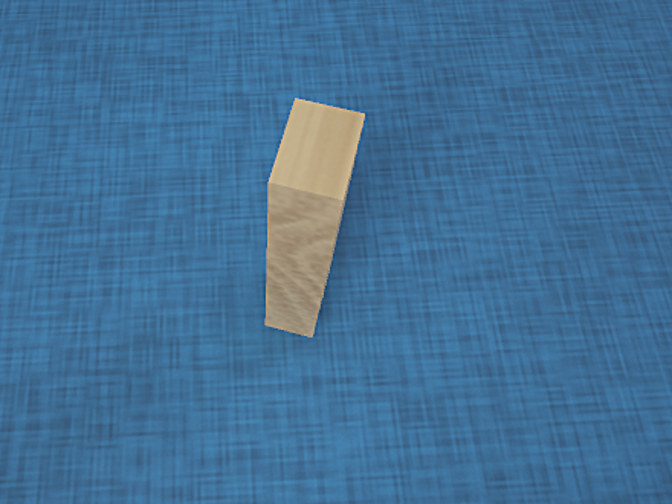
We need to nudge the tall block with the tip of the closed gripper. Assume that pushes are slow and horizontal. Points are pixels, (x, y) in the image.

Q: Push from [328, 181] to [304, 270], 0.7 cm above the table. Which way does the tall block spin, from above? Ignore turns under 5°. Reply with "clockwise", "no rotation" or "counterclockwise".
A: no rotation
